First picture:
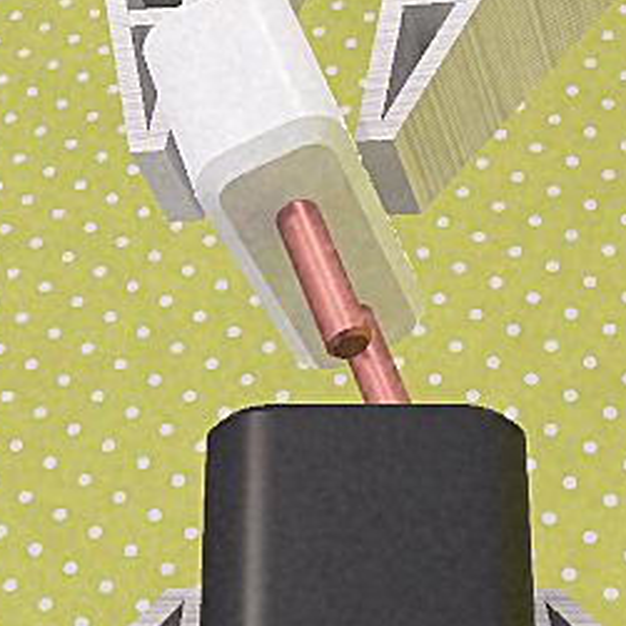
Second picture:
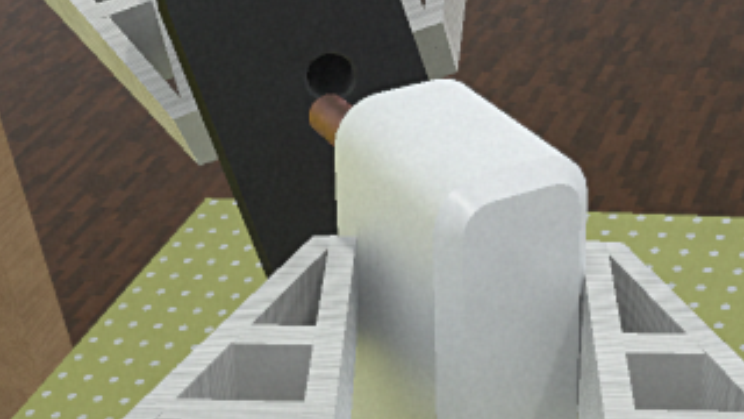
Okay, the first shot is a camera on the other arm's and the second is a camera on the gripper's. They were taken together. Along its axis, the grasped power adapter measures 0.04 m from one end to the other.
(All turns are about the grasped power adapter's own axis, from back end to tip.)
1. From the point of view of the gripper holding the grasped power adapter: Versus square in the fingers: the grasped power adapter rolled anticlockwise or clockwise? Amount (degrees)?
Anticlockwise, 2 degrees

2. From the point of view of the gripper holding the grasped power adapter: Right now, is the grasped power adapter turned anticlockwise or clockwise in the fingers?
Anticlockwise
